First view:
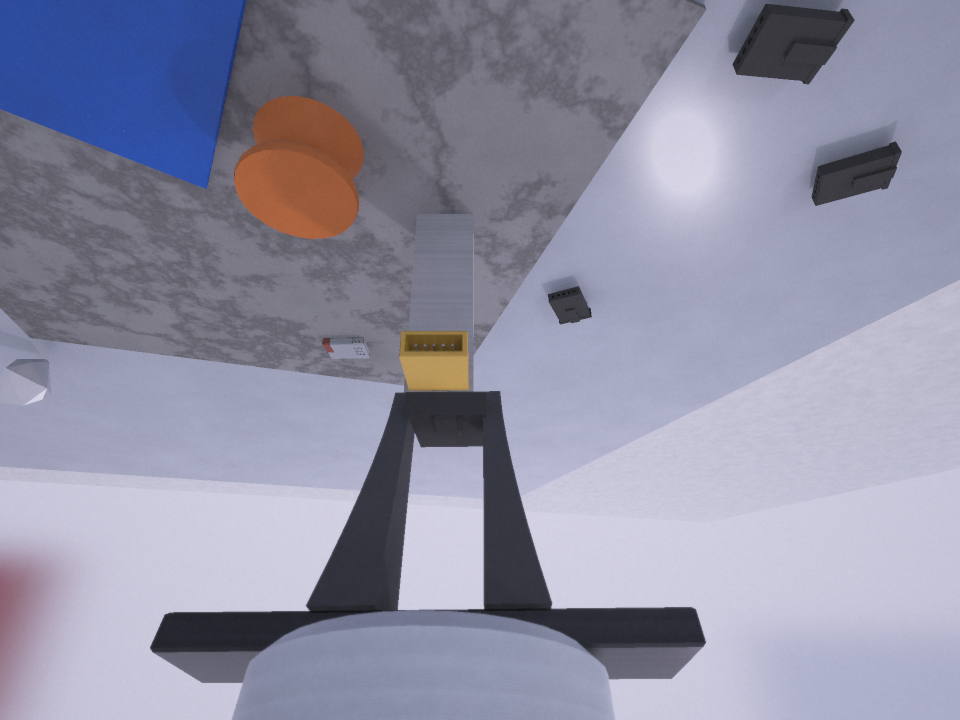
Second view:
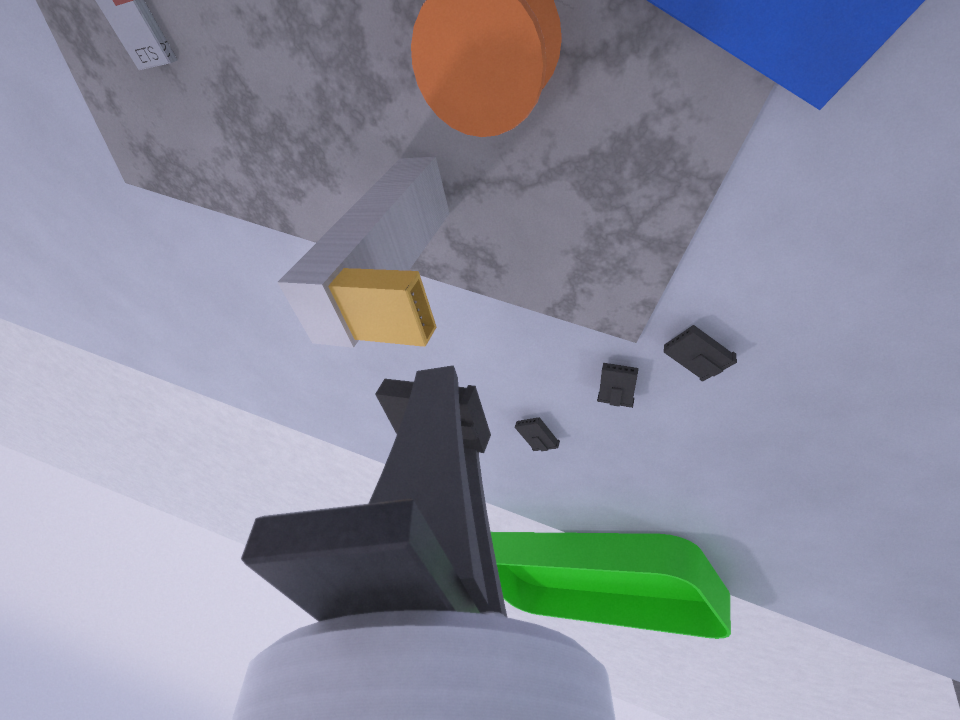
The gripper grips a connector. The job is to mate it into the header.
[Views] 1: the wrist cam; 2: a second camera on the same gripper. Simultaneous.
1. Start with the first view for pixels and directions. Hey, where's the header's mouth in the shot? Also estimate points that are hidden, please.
x=433, y=342
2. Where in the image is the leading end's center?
x=452, y=438
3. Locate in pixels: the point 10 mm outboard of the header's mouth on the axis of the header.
x=431, y=326
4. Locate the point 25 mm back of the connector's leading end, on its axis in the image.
x=445, y=404
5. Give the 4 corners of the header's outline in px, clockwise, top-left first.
x=405, y=334, x=462, y=334, x=462, y=351, x=404, y=351
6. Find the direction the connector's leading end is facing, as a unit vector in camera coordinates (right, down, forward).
[0.01, 0.46, 0.89]
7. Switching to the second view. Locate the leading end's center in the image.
x=390, y=408
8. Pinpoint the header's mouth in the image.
x=423, y=310
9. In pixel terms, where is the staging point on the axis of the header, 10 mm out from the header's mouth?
x=452, y=312
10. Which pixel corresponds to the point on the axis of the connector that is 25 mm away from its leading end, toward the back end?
x=476, y=420
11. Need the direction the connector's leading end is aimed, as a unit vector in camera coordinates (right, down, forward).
[-0.93, -0.08, 0.36]
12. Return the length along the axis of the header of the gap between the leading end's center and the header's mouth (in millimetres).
3 mm
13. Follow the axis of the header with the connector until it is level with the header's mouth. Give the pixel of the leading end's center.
x=381, y=407
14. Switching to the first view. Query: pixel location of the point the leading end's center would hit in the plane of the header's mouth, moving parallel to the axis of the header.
x=453, y=441
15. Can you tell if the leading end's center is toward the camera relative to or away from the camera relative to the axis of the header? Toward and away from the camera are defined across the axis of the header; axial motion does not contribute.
Toward
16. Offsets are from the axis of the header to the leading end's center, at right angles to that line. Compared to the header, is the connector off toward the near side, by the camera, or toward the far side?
Toward the near side, 34 mm.
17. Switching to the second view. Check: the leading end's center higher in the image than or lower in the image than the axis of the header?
Lower
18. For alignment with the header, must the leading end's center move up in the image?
Yes
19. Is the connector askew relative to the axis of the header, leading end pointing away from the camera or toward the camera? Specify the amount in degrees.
Away, 1°
